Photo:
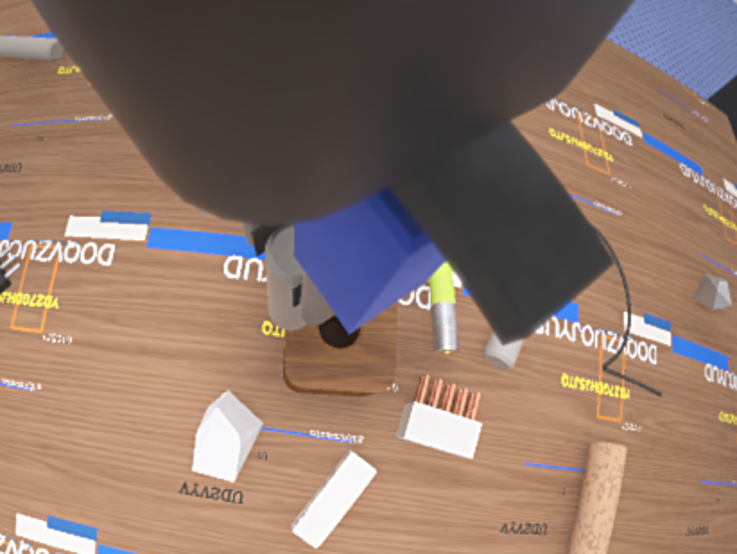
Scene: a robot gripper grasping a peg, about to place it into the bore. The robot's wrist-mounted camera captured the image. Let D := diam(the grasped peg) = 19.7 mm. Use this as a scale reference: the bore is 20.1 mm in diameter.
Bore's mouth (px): (339, 326)
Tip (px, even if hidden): (290, 309)
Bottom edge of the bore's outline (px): (340, 348)
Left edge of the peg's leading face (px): (273, 309)
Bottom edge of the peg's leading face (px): (290, 326)
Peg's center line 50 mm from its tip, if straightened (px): (295, 273)
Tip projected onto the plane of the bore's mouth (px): (289, 315)
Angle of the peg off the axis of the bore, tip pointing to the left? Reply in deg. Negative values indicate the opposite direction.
0
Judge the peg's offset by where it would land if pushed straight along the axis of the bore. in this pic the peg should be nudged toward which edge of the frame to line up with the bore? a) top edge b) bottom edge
b
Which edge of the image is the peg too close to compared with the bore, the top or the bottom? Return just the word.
top
